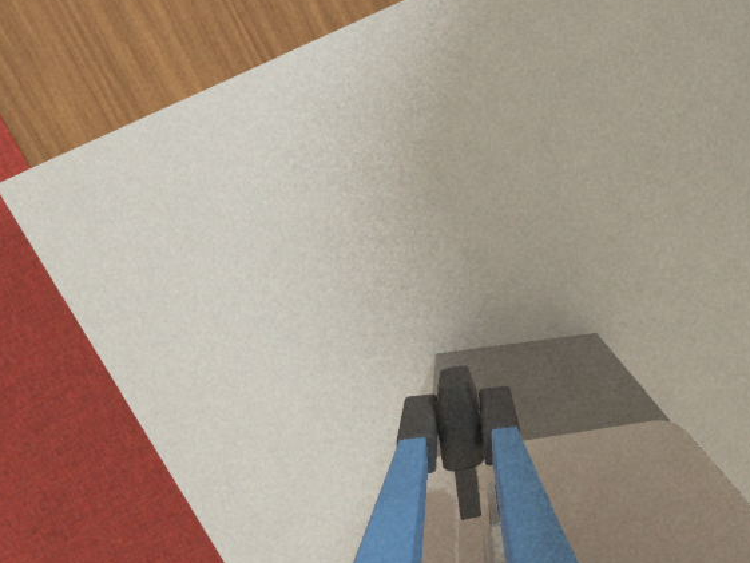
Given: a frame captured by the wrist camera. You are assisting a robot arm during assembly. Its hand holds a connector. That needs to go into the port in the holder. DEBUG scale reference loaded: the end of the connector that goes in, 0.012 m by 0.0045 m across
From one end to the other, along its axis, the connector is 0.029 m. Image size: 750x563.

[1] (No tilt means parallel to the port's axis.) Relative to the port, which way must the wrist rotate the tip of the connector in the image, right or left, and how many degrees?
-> Left, 2 degrees
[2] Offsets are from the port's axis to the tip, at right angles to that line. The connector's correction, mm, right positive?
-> 8.3 mm
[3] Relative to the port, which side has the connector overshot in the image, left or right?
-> Left
